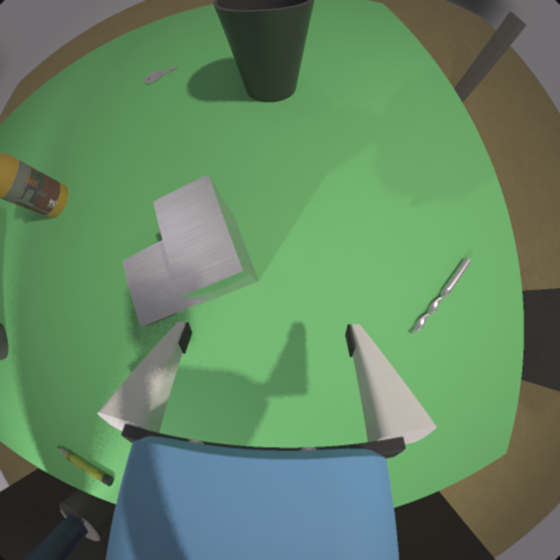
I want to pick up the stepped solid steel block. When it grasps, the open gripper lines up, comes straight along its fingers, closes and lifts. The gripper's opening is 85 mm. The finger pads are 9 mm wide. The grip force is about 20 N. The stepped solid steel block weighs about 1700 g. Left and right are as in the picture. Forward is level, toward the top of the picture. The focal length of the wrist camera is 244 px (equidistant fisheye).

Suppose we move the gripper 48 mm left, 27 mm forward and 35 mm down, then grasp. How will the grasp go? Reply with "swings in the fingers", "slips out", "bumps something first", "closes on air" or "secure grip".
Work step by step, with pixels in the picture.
Open fingertips: [150, 282] and [262, 283]
Their height above the table: 27 mm
Way in: clear.
The fingers overlap it by 20 mm from their tips.
They meet a corner or a slope.
That's too steep for friction to hold.
Answer: slips out
